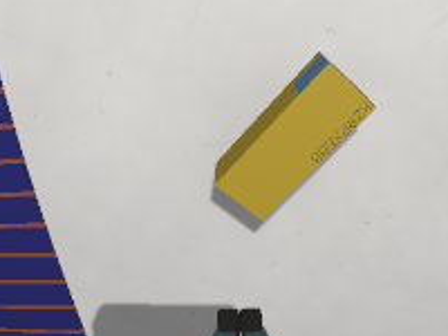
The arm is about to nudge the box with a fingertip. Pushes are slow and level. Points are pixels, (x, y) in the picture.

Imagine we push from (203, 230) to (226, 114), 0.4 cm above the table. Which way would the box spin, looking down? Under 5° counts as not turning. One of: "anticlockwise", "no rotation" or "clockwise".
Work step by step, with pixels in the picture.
In the picture, it goes mostly up.
The center of mass is at (291, 136). Projected to the push's height, it's at (289, 130).
The push's line passes left of the center of mass.
Pushing up, left of the center of mass, turns it clockwise.
Answer: clockwise
